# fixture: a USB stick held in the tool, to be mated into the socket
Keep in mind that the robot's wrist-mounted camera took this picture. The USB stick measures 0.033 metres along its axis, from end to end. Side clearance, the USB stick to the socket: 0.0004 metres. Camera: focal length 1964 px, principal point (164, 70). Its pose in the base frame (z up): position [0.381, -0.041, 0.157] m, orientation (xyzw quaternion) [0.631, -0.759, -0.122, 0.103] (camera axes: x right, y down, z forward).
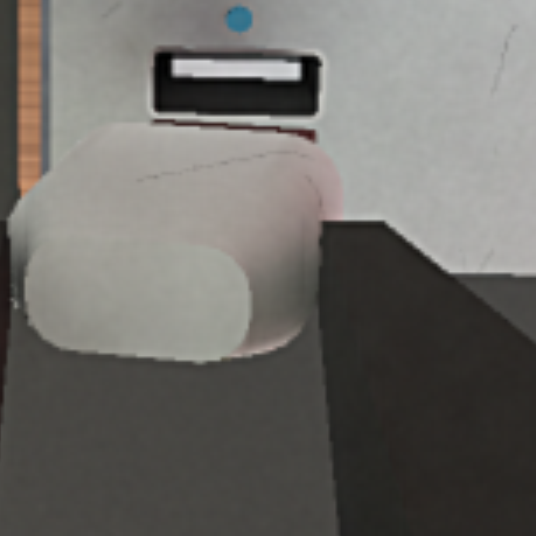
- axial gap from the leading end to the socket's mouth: 8.8 mm

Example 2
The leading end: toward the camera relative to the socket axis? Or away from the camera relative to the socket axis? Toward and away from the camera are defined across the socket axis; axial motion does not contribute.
away

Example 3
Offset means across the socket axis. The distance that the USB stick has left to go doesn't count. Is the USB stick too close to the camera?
No.

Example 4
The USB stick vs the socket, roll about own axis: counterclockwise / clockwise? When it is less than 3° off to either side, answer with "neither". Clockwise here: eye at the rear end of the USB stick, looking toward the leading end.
neither

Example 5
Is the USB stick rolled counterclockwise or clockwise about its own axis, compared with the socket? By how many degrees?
2° counterclockwise

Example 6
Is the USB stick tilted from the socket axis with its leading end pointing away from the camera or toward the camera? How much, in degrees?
12° away

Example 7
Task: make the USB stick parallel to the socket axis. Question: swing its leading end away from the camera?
no

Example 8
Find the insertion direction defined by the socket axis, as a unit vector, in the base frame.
[0.09, -0.02, -1.00]
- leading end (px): (233, 153)
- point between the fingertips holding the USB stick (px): (164, 259)
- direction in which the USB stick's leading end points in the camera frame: [0.20, -0.20, 0.96]
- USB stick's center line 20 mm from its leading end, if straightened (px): (243, 292)

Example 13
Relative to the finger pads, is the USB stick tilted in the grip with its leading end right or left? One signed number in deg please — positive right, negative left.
+11

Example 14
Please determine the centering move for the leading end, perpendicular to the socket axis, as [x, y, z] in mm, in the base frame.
[1.4, -0.8, 0.1]
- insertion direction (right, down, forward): [0.00, -0.40, 0.92]

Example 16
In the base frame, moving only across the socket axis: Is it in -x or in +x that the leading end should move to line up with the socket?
+x
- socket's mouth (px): (236, 84)
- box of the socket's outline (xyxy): [152, 50, 322, 117]
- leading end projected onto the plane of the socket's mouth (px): (229, 102)

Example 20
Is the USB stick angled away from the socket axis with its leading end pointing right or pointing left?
right

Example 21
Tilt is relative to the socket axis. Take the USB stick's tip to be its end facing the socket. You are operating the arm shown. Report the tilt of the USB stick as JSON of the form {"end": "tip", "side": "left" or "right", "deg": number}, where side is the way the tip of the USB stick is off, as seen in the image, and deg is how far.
{"end": "tip", "side": "right", "deg": 10}

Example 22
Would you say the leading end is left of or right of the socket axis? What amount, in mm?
0.6 mm left
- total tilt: 16°
